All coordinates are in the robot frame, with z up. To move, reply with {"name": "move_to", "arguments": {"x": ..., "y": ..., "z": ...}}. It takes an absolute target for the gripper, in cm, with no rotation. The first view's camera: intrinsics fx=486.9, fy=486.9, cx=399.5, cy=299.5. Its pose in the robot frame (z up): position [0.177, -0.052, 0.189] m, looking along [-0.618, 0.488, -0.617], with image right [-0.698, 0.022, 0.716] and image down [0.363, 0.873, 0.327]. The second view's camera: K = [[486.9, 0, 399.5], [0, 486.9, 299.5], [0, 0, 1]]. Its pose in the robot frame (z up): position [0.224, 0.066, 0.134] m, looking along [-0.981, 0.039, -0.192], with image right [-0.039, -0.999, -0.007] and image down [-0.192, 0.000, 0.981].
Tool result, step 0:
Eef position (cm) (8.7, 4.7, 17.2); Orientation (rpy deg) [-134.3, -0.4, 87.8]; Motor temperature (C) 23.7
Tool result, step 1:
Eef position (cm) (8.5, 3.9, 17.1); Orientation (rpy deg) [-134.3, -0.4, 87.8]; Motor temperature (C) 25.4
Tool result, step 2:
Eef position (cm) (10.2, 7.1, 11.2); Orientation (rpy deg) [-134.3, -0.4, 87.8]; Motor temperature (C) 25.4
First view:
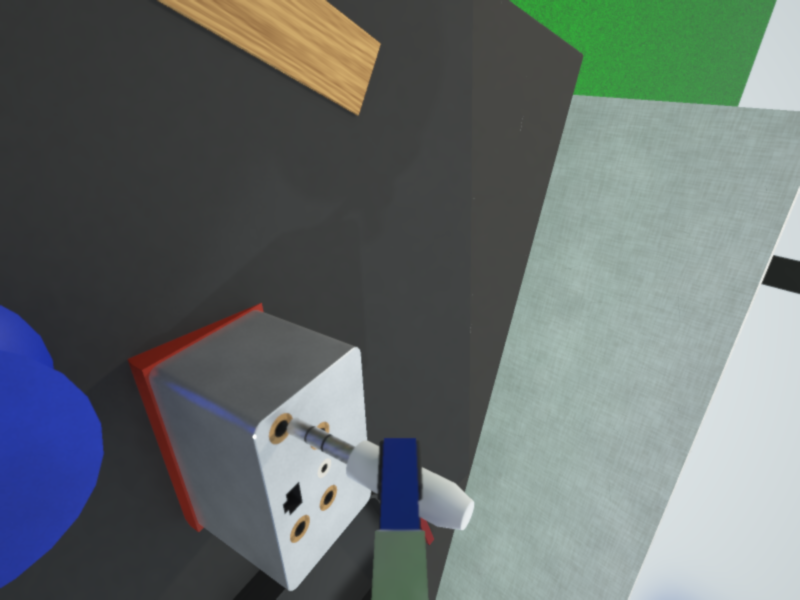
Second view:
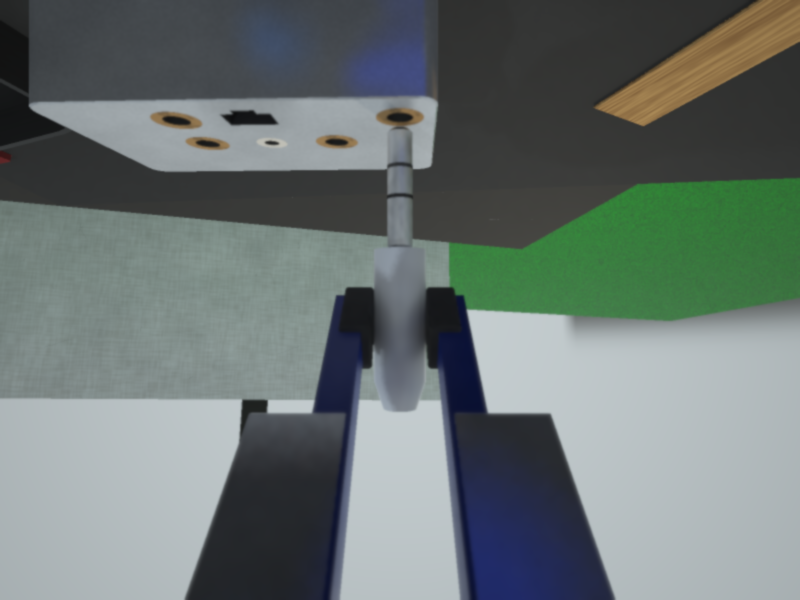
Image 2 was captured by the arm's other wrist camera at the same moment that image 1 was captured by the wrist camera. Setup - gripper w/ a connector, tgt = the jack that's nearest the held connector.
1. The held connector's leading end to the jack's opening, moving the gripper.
{"name": "move_to", "arguments": {"x": 10.6, "y": 7.1, "z": 11.1}}

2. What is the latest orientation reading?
[-134.3, -0.4, 87.8]
